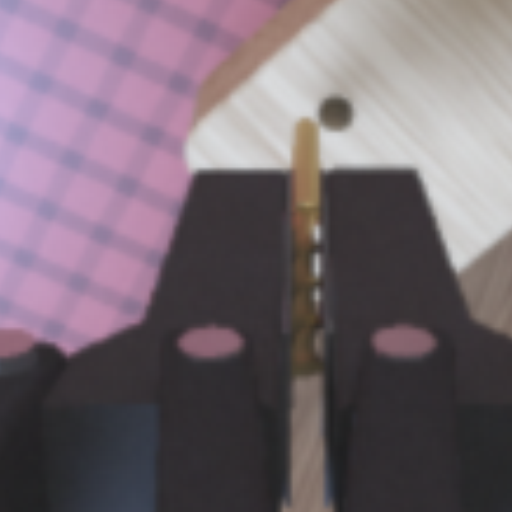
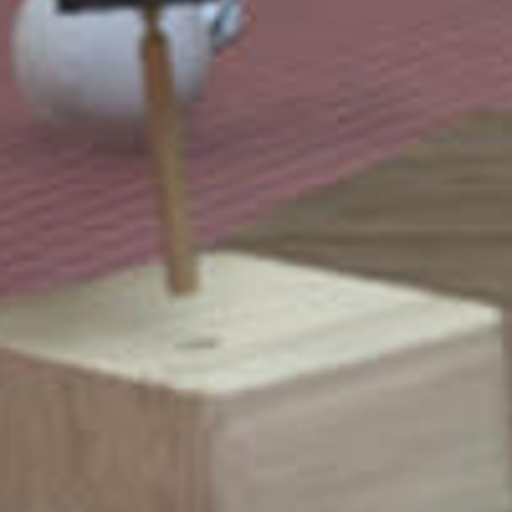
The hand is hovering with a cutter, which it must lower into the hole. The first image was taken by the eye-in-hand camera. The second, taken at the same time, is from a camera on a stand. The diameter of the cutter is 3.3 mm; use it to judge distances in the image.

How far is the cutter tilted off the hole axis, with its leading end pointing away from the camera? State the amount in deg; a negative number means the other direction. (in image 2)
0.0

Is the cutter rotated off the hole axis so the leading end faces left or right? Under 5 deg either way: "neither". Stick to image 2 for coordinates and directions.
neither

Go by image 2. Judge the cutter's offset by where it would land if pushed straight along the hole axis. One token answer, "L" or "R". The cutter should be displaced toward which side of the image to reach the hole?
R

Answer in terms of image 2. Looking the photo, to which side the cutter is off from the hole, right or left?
Left

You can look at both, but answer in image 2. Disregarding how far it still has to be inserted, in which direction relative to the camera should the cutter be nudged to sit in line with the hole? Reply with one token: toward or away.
away

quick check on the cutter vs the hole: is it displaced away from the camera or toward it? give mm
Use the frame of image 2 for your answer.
toward the camera, 3.7 mm

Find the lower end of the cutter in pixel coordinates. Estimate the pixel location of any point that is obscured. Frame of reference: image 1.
[306, 129]

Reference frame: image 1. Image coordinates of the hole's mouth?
[336, 114]

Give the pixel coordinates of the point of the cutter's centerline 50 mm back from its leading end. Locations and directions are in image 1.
[306, 313]

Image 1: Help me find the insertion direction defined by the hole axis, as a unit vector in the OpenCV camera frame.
[0.00, -0.35, 0.94]

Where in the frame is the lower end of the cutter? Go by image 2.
[184, 294]

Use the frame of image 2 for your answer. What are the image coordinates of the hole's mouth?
[199, 344]

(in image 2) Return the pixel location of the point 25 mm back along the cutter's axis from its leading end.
[155, 56]

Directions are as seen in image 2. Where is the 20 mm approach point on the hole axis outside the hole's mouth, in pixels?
[176, 156]

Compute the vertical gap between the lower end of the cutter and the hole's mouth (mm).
6.2 mm

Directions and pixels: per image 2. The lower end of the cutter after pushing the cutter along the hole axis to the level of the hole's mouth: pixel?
[192, 353]

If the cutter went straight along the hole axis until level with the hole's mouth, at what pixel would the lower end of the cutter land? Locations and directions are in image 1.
[306, 113]
